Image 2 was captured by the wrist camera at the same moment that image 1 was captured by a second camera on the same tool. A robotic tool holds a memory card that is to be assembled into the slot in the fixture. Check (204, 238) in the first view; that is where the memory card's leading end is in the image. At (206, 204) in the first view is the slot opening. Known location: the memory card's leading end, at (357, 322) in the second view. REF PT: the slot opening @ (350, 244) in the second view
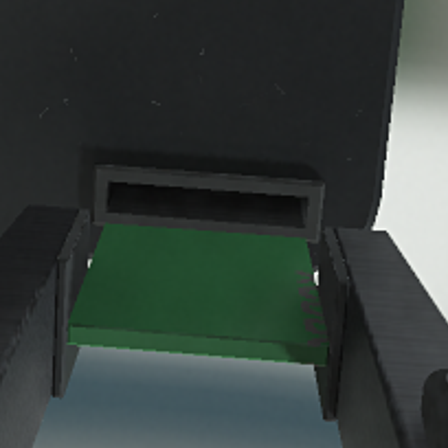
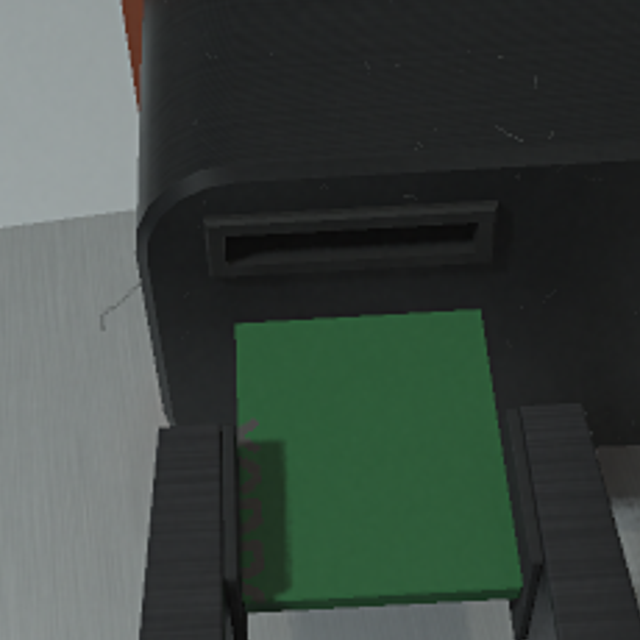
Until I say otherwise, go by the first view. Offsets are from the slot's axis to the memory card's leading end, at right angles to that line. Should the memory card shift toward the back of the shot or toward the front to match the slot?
Toward the front

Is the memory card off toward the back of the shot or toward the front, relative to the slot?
Toward the back
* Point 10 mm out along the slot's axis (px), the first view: (204, 227)
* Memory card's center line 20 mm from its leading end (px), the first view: (200, 298)
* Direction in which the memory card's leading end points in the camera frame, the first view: [0.09, -0.23, 0.97]
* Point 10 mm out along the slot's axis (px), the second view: (356, 316)
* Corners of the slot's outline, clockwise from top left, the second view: (223, 236), (478, 222), (475, 252), (226, 266)
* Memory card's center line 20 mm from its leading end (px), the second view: (372, 487)
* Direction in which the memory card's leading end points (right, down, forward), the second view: [-0.03, -0.84, 0.54]
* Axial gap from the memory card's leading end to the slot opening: 11.5 mm
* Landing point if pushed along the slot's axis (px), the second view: (350, 238)
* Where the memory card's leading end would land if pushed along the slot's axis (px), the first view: (206, 211)
